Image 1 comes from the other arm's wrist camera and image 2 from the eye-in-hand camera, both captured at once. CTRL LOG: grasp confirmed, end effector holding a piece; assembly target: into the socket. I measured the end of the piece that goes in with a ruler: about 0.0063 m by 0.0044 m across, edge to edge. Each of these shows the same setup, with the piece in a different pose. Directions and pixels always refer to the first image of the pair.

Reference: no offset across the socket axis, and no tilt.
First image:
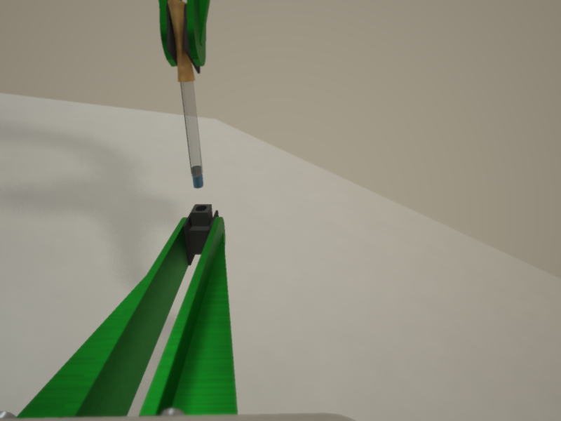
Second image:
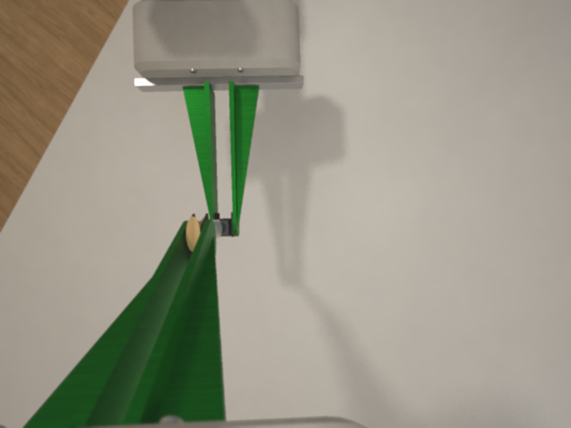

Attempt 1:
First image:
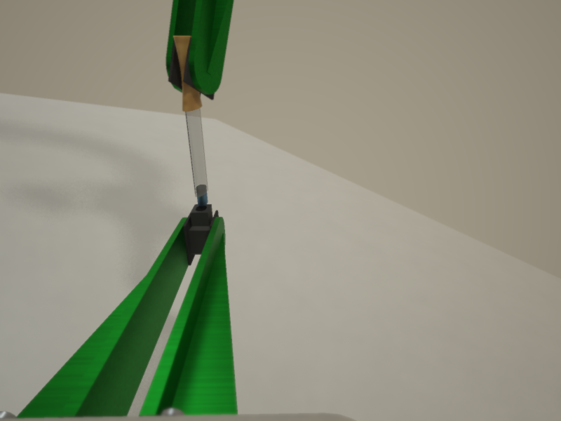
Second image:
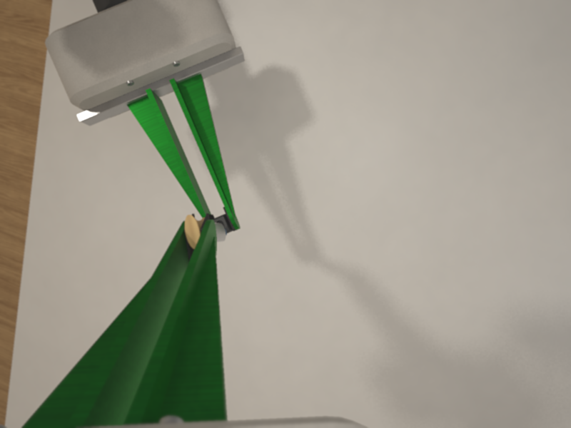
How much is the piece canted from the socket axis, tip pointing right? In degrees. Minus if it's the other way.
0

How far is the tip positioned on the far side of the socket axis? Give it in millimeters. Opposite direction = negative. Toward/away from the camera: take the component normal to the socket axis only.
+5.1

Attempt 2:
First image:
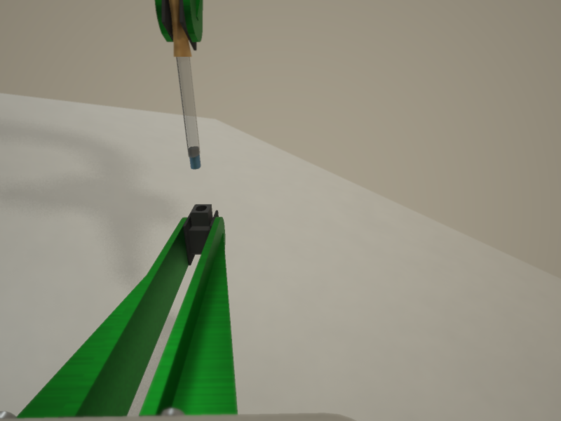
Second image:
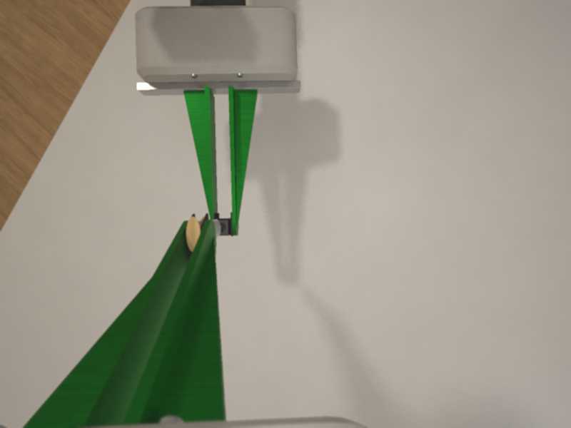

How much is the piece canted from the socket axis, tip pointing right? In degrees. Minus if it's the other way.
0

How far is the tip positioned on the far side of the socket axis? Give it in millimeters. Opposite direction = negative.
0.0
